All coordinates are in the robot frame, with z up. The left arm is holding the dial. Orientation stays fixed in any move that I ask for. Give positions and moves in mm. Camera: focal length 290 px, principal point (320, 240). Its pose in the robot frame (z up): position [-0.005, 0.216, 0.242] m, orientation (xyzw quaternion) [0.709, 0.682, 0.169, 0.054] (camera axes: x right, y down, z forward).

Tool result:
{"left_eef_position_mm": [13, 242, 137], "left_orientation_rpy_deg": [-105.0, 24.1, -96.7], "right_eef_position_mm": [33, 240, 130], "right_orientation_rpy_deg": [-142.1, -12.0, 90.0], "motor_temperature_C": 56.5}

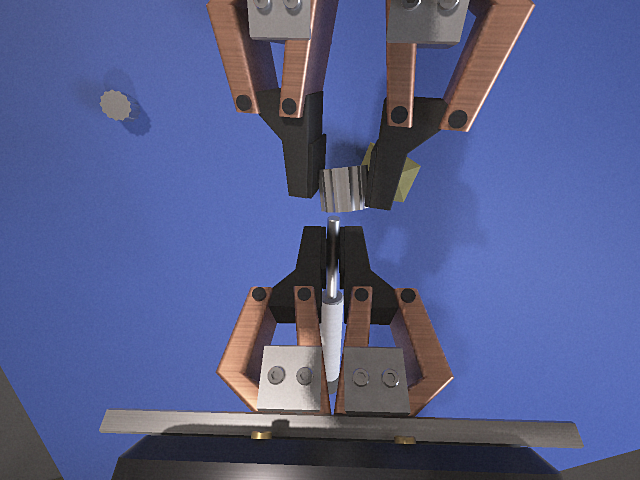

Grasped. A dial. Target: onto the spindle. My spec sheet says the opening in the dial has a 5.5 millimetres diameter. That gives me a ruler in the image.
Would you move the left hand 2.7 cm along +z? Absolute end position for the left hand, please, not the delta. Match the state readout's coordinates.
[13, 242, 164]

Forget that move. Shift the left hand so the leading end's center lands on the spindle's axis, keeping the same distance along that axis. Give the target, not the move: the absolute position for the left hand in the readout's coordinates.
[13, 238, 135]
